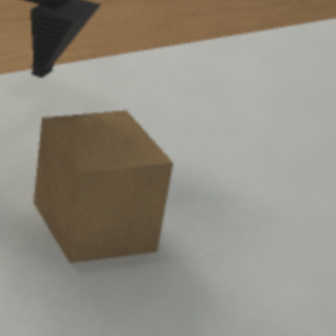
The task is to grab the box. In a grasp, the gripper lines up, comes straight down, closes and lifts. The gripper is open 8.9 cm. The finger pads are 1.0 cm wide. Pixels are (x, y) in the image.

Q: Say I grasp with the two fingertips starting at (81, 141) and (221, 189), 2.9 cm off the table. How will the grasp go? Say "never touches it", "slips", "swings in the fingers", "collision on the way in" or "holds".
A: slips
